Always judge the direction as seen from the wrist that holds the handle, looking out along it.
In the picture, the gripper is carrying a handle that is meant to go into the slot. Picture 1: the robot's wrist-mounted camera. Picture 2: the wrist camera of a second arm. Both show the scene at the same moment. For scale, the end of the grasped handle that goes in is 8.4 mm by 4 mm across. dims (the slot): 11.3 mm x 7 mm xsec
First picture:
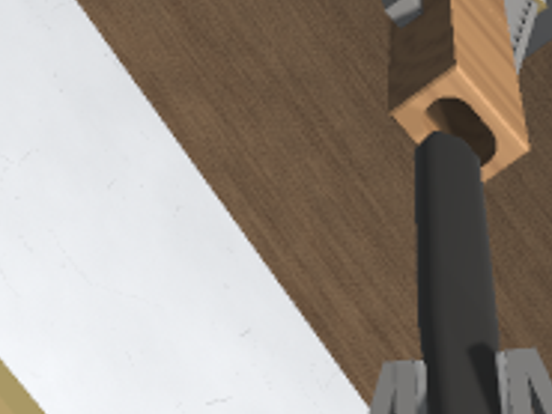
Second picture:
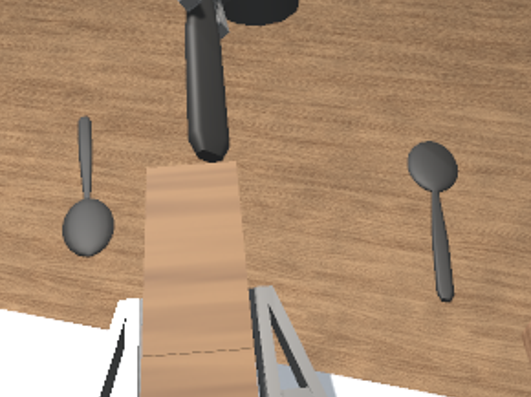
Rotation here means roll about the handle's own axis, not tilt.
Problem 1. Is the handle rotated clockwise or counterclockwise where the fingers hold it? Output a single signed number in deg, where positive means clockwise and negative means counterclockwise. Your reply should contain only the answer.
26
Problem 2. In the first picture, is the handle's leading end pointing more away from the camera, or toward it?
away
